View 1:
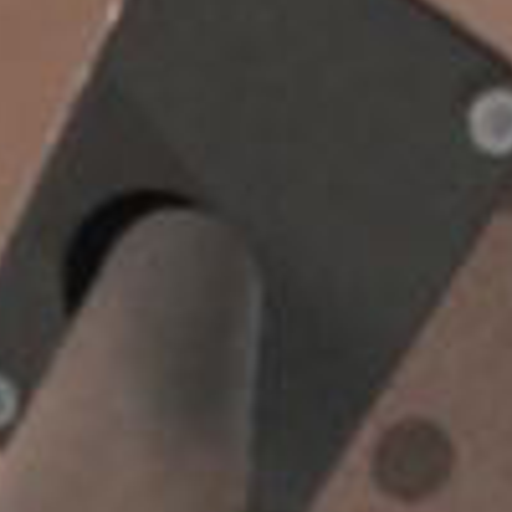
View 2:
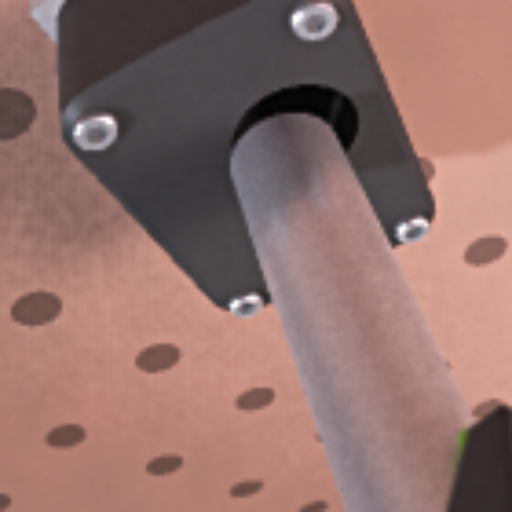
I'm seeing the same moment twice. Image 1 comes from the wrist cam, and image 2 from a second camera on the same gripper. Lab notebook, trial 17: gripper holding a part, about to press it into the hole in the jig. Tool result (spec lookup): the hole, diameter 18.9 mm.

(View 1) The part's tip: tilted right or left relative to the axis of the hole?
Right
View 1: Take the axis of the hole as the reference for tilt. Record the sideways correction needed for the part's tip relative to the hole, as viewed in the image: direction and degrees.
Left, 6°
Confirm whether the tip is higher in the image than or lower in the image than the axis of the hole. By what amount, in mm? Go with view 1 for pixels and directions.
0.2 mm lower
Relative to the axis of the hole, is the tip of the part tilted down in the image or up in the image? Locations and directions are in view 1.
Up
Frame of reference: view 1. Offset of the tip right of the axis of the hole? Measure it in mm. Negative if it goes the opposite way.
3.4
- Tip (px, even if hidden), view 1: (183, 288)
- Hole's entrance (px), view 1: (150, 284)
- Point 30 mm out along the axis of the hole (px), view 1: (156, 341)
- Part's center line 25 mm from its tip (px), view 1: (164, 353)
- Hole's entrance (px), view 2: (296, 134)
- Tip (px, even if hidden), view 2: (282, 153)
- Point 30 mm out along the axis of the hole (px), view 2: (347, 280)
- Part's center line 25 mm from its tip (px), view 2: (324, 256)
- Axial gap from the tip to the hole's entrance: 0.9 mm
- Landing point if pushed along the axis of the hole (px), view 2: (281, 149)
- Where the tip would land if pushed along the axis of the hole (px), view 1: (182, 286)
